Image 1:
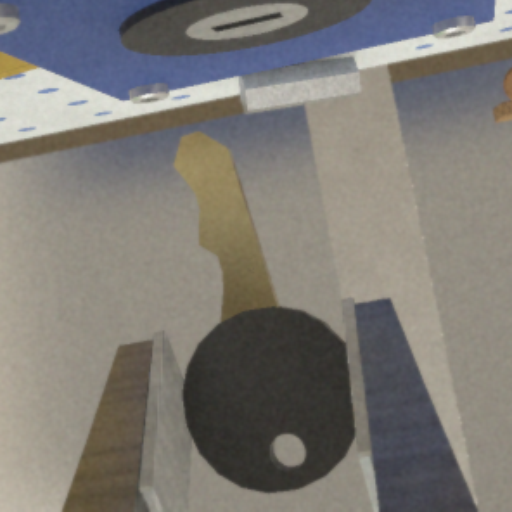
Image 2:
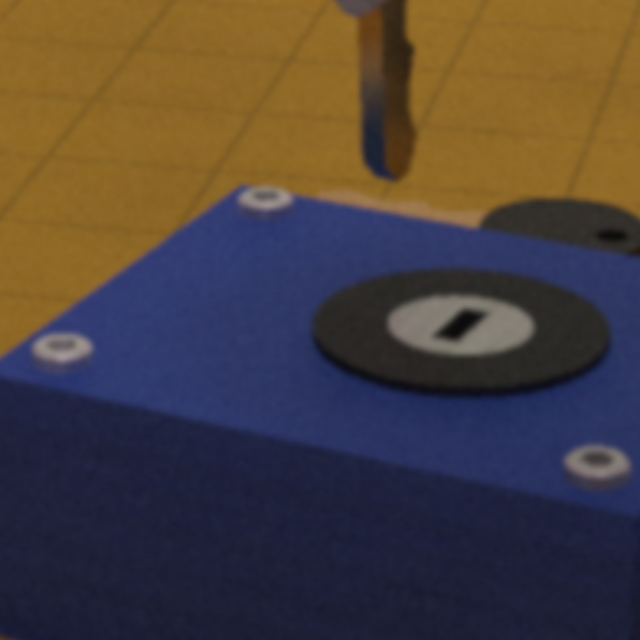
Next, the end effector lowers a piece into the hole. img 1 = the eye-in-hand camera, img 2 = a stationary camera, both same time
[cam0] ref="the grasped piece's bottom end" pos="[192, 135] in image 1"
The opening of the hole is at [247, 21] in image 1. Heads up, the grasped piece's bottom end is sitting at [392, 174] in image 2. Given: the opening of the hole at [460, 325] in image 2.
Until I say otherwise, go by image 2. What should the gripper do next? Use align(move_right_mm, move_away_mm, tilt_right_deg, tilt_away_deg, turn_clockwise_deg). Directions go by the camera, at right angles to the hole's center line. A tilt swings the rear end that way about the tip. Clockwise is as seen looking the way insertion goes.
align(6.8, -14.9, 2, 7, -3)
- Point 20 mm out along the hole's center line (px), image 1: [280, 203]
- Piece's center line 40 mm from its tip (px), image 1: [295, 470]
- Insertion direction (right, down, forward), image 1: [-0.18, -0.97, 0.17]
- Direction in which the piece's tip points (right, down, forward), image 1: [-0.30, -0.93, 0.20]
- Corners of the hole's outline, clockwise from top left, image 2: [430, 337], [463, 307], [490, 313], [457, 342]
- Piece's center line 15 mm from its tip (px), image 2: [388, 35]
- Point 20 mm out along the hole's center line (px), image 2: [466, 124]
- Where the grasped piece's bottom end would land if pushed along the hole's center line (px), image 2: [390, 262]
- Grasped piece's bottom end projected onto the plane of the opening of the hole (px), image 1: [179, 61]
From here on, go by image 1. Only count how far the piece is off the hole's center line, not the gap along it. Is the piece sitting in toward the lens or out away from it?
out
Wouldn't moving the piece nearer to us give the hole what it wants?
Yes
